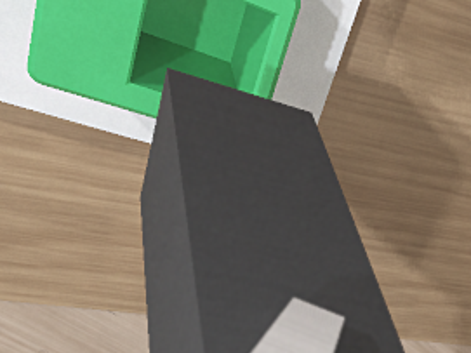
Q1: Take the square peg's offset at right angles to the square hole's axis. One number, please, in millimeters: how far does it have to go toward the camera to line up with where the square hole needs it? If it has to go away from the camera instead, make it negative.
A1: +1.2 mm

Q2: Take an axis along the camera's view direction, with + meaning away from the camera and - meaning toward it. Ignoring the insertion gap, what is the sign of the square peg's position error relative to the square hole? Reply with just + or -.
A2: +

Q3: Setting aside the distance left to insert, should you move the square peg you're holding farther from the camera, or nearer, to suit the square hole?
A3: Nearer
